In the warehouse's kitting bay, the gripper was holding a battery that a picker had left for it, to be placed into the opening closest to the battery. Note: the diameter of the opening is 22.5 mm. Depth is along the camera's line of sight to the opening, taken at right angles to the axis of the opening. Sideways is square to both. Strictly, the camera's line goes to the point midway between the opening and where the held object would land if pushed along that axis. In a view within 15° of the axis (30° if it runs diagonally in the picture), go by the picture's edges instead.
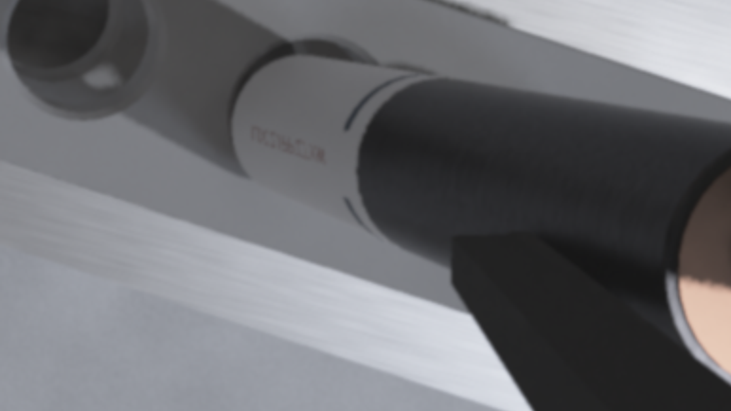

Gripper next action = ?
Tilt the battery's rear end 9.1° toward the bottom of the picture and 3.1° nearer to the camera, pivoting on its tip. Move the battery 2.4 mm toward the top of the picture and 1.6 mm further from the camera. Then guide it straight in.
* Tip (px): [299, 127]
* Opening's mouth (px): [311, 114]
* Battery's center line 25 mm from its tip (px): [411, 159]
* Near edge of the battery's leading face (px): [240, 90]
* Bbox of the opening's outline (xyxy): [234, 40, 388, 188]
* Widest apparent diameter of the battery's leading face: 144 px
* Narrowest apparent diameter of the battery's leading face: 136 px
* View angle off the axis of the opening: 26.5°
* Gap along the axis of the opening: 2.4 mm
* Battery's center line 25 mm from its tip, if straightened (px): [385, 181]
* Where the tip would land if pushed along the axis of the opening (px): [292, 122]
